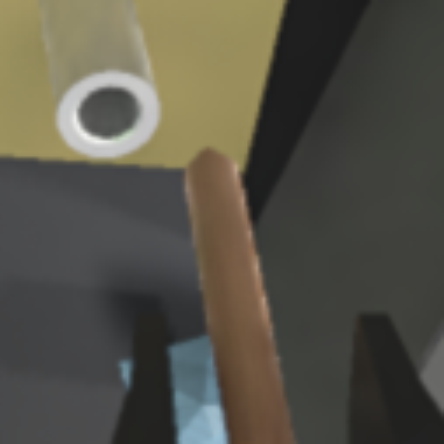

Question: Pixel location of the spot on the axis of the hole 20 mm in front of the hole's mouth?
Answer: (135, 243)
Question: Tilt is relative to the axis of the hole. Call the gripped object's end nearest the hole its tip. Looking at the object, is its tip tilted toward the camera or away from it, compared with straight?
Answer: away
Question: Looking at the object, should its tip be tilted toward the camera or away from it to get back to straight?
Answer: toward
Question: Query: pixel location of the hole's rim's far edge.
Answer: (115, 140)
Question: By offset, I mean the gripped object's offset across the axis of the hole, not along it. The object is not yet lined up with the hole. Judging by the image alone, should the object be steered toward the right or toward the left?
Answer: Toward the left
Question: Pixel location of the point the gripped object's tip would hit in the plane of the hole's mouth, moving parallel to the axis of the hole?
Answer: (194, 110)
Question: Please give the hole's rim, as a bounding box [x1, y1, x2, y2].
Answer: [77, 88, 140, 141]
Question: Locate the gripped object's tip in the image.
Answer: (207, 155)
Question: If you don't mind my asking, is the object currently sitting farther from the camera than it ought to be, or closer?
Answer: farther
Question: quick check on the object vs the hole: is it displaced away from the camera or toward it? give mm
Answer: away from the camera, 2 mm
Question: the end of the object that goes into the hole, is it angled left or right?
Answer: right
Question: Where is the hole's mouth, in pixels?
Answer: (108, 115)
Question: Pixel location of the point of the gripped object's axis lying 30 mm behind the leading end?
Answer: (246, 364)
